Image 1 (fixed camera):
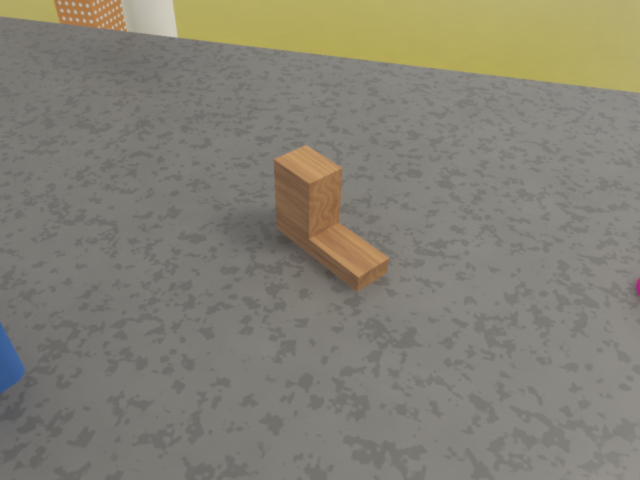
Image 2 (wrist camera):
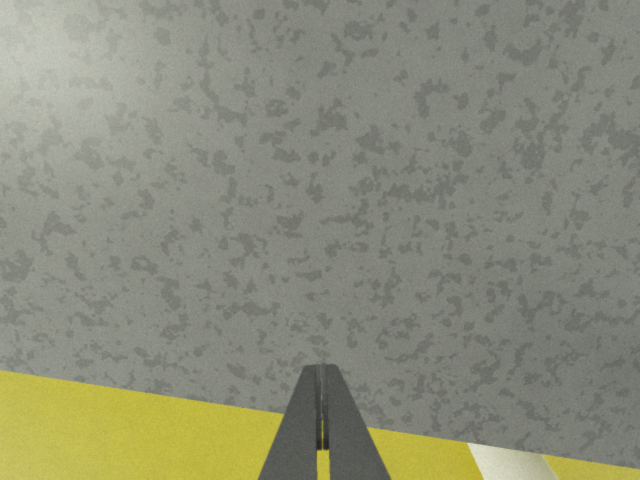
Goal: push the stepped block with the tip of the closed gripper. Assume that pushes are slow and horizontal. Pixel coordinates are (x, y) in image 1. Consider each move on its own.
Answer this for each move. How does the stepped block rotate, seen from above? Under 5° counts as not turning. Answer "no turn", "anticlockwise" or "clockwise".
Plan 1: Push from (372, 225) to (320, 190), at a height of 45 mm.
anticlockwise
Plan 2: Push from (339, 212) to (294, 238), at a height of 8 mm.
anticlockwise
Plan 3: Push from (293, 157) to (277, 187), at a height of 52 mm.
anticlockwise
